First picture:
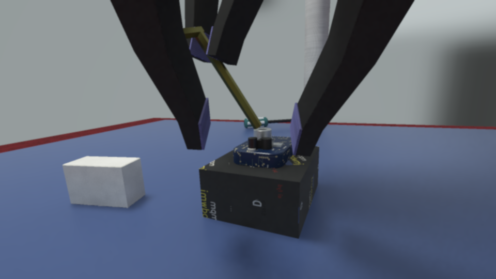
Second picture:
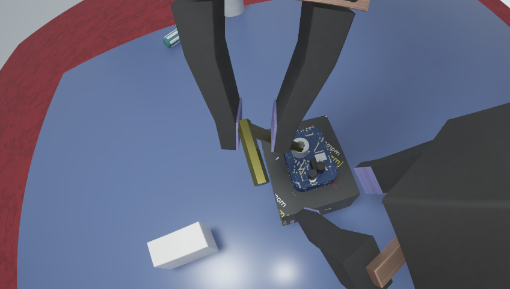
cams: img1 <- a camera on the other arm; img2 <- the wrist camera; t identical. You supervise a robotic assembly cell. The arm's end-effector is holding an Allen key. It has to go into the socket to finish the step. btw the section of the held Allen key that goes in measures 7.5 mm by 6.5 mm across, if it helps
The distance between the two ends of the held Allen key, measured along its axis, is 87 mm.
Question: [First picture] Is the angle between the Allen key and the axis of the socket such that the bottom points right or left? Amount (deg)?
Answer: 31 degrees right

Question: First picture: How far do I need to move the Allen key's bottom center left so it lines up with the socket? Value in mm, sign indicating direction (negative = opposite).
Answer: -3

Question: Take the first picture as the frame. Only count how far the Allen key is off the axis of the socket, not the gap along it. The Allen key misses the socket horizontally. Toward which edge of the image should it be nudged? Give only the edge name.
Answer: right

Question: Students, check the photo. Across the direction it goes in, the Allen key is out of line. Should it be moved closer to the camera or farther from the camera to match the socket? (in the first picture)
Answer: Farther

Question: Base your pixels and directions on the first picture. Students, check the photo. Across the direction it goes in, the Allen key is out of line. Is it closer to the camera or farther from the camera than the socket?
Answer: Closer

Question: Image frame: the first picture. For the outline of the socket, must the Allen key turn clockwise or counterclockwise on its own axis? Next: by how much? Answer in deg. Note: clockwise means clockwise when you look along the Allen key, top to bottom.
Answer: Unclear from this view: probably between 14 degrees clockwise and 15 degrees counterclockwise. I'd look again from closer, or from another side.

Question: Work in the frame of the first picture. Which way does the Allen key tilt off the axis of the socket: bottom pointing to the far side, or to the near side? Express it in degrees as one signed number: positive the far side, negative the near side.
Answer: 4

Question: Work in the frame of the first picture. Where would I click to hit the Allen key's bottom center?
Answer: [258, 127]

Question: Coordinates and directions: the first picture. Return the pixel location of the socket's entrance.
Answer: [262, 129]

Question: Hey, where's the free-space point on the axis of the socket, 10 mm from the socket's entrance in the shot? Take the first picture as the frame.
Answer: [262, 116]

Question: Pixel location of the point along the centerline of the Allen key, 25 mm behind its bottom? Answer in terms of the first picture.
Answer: [241, 100]

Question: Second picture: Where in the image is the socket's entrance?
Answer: [300, 144]

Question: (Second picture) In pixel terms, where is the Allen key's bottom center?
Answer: [299, 148]

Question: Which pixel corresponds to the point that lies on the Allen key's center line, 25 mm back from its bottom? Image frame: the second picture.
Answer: [288, 144]

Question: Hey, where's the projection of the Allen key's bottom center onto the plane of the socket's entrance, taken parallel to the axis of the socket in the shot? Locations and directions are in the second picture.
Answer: [299, 149]

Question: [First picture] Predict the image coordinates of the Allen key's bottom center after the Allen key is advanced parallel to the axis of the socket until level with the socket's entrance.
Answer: [258, 129]

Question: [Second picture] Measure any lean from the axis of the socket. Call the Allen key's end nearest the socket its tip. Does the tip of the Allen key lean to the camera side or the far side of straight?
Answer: It leans to the far side, by 24°.

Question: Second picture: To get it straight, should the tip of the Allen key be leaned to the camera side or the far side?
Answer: Lean it 24° to the camera side.
